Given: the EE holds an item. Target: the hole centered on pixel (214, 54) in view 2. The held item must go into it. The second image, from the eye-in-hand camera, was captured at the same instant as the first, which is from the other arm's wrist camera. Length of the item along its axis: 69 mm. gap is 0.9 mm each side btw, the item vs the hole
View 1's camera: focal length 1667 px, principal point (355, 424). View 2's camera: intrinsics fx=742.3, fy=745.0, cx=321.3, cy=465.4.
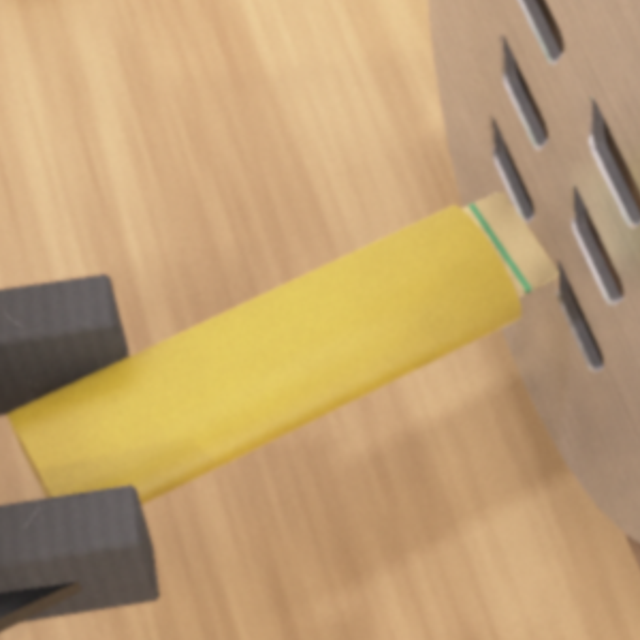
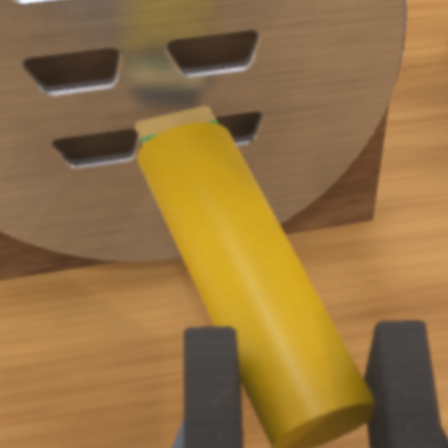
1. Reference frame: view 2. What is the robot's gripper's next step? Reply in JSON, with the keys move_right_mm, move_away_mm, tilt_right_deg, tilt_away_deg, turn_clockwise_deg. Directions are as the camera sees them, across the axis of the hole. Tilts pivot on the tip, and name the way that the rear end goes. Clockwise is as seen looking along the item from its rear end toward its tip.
{"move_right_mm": 10.3, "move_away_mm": -9.3, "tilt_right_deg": -11, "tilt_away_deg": 0, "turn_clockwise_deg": -3}
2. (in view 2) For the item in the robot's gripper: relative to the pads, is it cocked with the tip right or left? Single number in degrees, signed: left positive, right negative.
20
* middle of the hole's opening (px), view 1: (594, 249)
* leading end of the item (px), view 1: (528, 241)
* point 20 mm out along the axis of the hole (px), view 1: (439, 293)
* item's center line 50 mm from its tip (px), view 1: (182, 407)
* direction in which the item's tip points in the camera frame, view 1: [0.87, -0.43, 0.24]
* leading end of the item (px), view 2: (172, 124)
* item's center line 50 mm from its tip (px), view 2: (277, 331)
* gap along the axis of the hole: 3.8 mm
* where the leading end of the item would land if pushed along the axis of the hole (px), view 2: (169, 110)
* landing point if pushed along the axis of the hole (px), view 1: (555, 233)
